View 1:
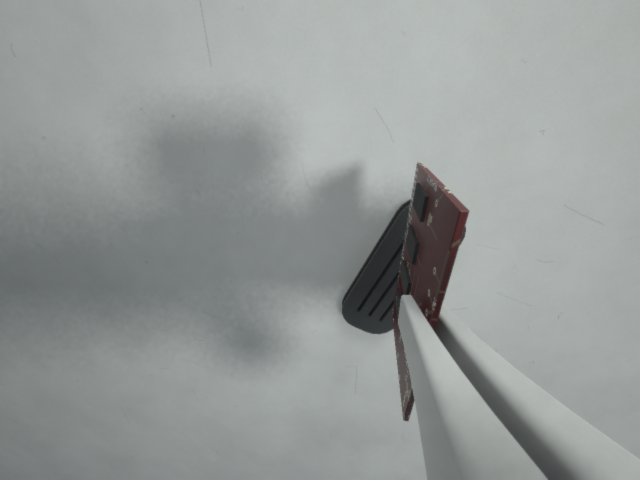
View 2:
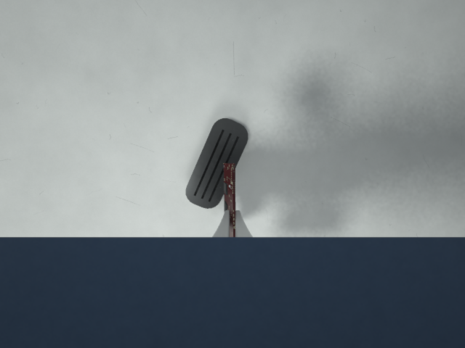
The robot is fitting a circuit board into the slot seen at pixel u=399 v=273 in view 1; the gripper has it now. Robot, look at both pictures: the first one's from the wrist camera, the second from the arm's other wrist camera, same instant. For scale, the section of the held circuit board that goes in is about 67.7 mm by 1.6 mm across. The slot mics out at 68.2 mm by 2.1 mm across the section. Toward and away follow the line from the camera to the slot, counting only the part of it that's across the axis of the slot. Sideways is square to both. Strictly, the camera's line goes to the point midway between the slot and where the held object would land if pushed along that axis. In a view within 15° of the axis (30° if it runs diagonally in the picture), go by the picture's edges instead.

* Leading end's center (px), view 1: (404, 250)
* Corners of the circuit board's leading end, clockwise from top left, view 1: (416, 166), (421, 166), (395, 311), (392, 311)
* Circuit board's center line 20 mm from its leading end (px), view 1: (411, 280)
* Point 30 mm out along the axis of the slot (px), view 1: (412, 309)
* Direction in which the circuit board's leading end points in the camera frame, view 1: [0.18, -0.46, 0.87]
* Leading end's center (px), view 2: (225, 205)
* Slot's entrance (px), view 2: (216, 166)
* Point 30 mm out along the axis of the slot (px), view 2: (215, 170)
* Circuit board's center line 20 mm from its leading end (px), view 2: (228, 211)
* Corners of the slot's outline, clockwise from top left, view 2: (229, 133), (231, 134), (203, 198), (201, 197)
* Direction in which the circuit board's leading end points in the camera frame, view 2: [-0.16, -0.06, 0.99]
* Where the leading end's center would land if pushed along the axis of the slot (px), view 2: (223, 195)
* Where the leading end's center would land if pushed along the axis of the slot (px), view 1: (391, 224)

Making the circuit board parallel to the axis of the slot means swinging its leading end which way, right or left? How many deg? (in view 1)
6° left

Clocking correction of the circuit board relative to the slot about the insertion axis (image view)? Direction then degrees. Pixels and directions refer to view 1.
CW 25 deg

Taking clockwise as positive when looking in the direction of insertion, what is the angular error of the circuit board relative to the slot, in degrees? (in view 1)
-25°

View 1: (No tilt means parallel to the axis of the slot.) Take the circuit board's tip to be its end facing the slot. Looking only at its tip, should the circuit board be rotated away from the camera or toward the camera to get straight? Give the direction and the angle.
Away from the camera, 2°

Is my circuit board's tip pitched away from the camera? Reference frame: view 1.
No.

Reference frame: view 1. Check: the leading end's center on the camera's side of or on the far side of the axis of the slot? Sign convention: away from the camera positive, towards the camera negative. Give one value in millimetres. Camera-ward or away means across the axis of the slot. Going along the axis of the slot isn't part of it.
-28.7

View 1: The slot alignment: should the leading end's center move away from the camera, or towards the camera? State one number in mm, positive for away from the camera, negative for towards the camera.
28.7

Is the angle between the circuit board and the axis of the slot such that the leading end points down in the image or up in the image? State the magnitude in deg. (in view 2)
4° down

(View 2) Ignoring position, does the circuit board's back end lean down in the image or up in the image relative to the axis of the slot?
Up
